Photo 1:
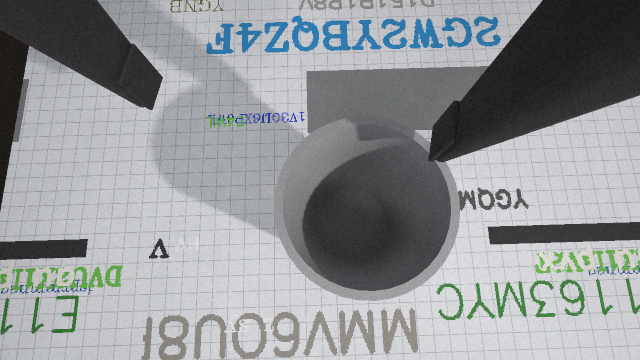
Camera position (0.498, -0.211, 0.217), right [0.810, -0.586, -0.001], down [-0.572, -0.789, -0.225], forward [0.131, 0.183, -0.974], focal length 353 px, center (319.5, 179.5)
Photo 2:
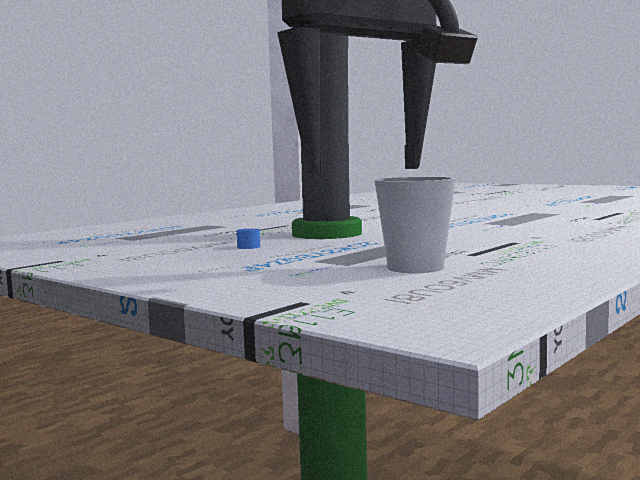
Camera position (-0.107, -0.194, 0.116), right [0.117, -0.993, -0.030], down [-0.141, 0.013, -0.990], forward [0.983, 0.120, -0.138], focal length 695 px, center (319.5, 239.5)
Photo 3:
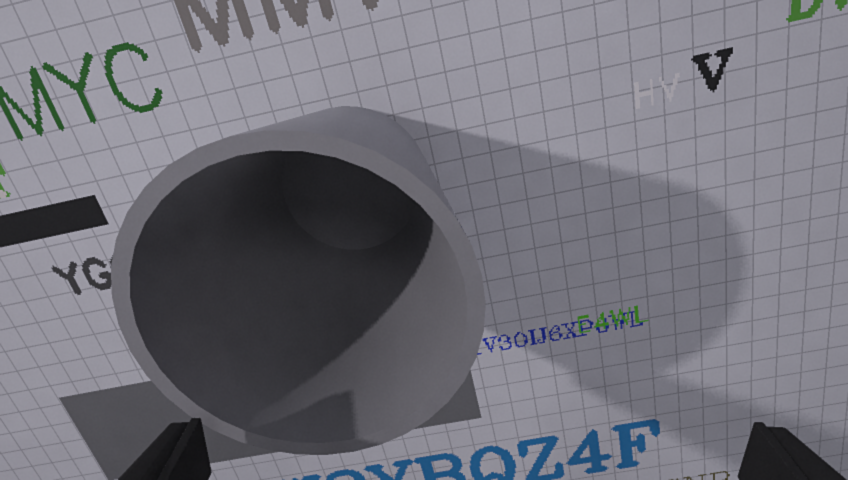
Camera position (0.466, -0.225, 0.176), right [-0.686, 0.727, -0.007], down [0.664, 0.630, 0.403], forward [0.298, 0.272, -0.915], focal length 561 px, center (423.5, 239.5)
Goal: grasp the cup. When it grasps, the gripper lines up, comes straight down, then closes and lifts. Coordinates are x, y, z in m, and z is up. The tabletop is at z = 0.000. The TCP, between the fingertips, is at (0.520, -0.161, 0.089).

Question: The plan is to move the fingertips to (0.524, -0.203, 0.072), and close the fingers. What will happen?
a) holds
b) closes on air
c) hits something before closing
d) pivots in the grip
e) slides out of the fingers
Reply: a
